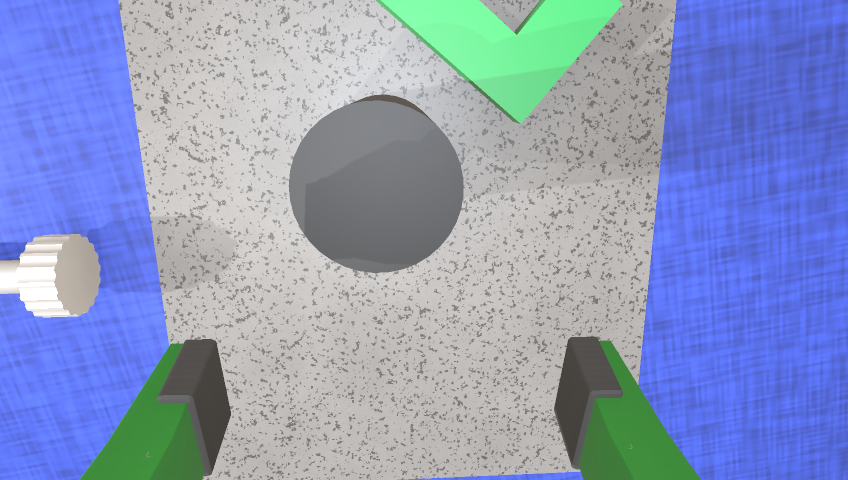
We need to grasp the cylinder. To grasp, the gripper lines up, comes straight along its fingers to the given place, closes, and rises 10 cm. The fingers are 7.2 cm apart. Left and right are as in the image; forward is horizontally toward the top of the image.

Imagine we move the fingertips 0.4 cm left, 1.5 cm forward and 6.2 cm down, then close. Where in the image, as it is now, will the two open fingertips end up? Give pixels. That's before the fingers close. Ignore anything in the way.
(264, 234) and (494, 235)

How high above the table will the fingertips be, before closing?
10.5 cm

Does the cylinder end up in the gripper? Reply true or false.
false
